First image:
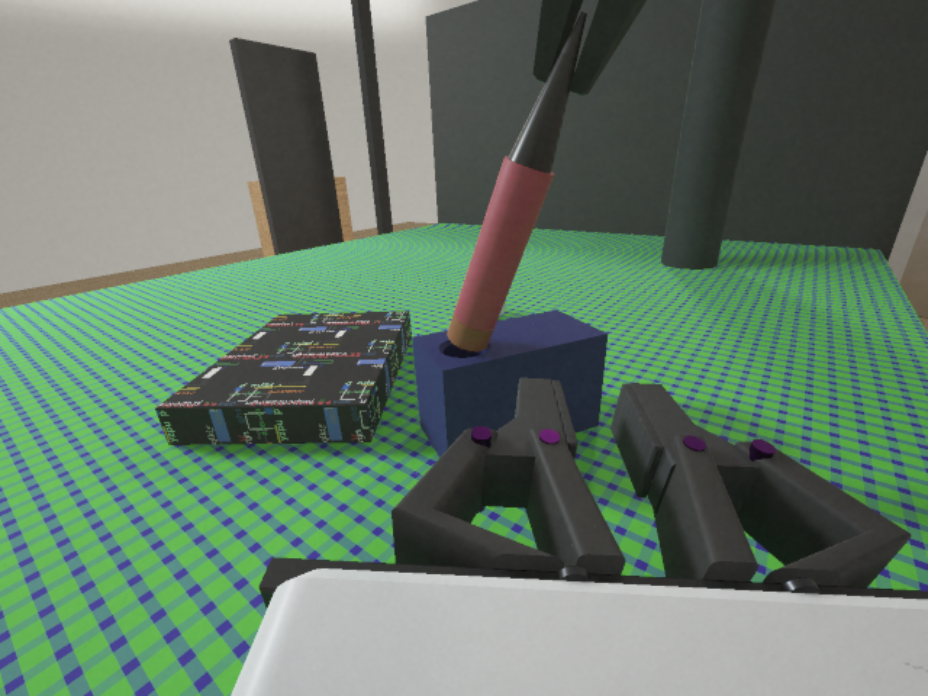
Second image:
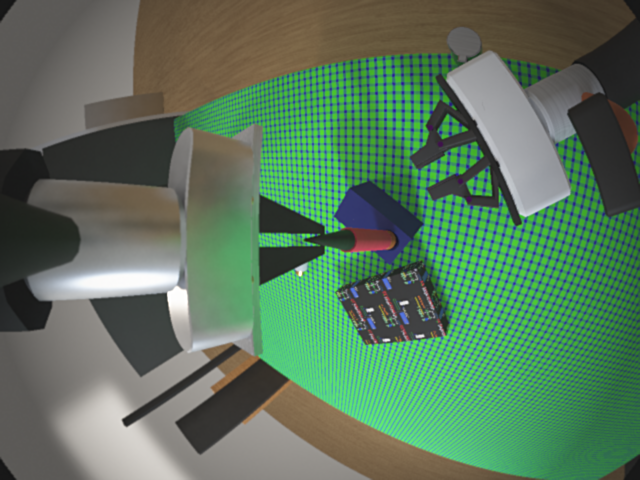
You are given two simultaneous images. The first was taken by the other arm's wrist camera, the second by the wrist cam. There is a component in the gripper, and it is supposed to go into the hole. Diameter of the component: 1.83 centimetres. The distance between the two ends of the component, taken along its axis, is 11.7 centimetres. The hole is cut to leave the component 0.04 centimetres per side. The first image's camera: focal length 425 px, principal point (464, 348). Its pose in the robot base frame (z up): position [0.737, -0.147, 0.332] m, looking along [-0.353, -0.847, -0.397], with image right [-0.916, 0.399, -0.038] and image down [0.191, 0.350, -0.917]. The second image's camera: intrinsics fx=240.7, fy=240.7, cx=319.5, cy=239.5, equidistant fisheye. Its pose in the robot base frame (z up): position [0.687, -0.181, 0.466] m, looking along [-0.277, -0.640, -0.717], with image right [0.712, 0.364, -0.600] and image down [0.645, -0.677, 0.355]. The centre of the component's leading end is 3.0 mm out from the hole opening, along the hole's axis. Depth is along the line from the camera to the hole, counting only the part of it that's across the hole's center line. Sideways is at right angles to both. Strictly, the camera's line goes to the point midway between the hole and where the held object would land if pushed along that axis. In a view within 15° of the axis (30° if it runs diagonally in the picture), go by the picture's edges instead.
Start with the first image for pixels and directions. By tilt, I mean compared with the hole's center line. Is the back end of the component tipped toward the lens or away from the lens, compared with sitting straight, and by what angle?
Toward the lens, 9°
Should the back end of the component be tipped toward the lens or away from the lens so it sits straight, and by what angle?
Away from the lens, 9°
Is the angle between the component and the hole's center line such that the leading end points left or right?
Left
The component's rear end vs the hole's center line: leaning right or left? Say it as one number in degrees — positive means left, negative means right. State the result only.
-19
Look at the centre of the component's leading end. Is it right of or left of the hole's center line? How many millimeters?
Right, 1.1 mm
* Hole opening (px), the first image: (464, 346)
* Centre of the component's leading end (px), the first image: (466, 340)
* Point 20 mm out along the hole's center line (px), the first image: (462, 302)
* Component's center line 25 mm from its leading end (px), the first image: (485, 289)
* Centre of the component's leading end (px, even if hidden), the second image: (387, 239)
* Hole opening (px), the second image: (388, 240)
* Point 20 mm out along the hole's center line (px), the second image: (380, 247)
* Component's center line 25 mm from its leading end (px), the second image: (376, 239)
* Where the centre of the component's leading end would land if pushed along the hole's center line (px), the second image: (388, 238)
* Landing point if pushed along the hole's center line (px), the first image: (467, 347)
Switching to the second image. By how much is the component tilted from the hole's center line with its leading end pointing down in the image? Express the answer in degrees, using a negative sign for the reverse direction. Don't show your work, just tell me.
16
